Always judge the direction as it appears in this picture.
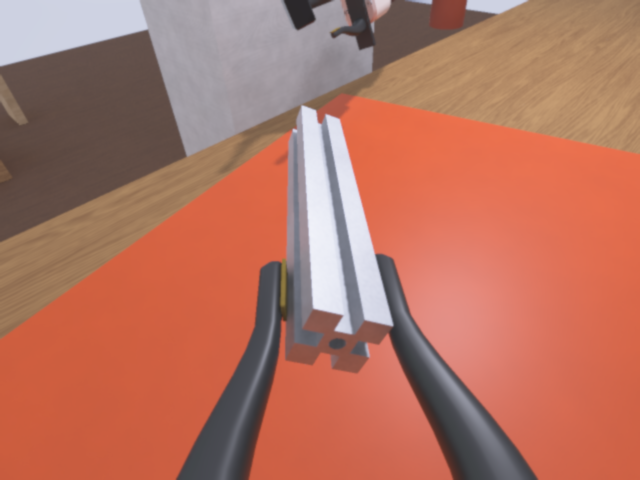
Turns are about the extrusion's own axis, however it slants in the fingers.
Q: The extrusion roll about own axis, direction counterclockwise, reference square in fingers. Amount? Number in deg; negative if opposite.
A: -24
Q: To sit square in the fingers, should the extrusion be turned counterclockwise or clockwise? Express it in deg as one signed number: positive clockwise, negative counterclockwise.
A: -24
